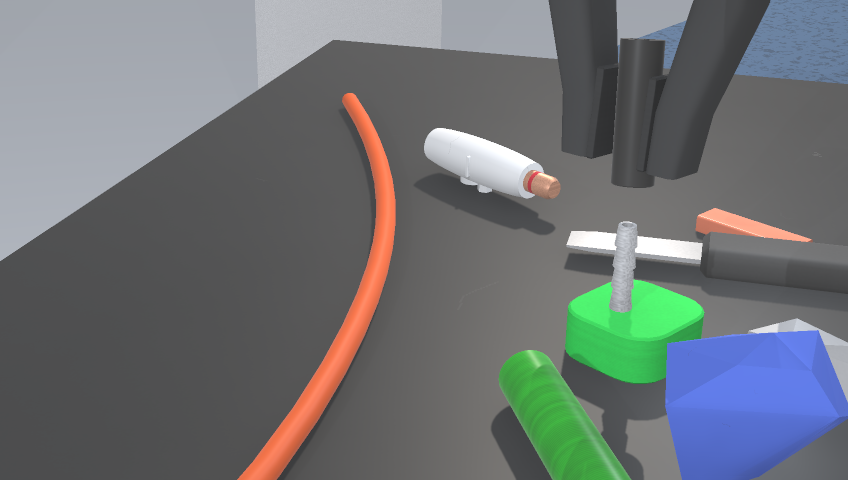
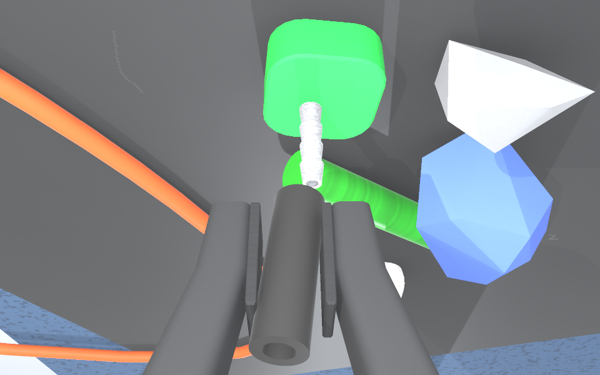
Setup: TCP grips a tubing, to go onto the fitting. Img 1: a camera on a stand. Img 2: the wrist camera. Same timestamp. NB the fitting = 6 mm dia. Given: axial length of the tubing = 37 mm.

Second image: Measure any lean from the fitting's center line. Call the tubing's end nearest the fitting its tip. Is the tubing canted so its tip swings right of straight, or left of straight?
Right

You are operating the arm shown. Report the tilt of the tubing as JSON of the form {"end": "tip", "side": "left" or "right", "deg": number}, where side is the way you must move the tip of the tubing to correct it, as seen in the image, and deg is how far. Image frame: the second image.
{"end": "tip", "side": "left", "deg": 6}

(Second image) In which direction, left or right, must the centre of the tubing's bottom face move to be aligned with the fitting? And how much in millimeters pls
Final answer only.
Right, 3 mm

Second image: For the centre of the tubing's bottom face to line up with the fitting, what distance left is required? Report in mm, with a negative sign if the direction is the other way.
-3

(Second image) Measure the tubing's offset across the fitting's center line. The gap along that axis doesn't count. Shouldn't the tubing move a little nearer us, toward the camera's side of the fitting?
No

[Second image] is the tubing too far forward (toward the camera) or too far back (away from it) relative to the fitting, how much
too far forward, 6 mm

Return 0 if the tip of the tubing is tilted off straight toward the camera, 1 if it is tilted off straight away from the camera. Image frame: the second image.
1

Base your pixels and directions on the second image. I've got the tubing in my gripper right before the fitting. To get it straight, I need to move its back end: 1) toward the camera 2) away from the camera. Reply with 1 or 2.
2

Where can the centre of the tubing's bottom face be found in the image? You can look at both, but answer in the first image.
(632, 184)

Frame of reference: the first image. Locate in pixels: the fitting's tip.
(627, 224)

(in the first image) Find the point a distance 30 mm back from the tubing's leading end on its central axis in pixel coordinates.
(640, 67)

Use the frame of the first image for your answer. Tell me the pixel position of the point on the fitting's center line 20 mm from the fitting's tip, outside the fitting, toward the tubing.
(634, 150)

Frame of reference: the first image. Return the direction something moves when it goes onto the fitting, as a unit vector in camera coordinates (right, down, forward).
[-0.02, 0.92, 0.39]

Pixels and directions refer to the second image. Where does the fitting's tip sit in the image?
(312, 183)

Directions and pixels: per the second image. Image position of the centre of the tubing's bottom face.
(300, 200)

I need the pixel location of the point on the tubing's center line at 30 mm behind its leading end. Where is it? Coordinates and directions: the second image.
(283, 317)

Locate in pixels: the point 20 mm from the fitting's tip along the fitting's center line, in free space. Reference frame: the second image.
(314, 258)

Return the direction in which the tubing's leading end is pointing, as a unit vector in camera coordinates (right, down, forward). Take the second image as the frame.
[0.10, -0.73, 0.68]

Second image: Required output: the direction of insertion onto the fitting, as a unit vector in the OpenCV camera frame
[-0.01, -0.83, 0.55]

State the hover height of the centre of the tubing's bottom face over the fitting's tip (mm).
9 mm

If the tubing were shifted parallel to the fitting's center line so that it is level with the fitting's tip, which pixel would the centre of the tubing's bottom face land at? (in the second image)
(299, 169)

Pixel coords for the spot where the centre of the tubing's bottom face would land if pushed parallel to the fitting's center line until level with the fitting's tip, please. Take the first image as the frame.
(629, 215)
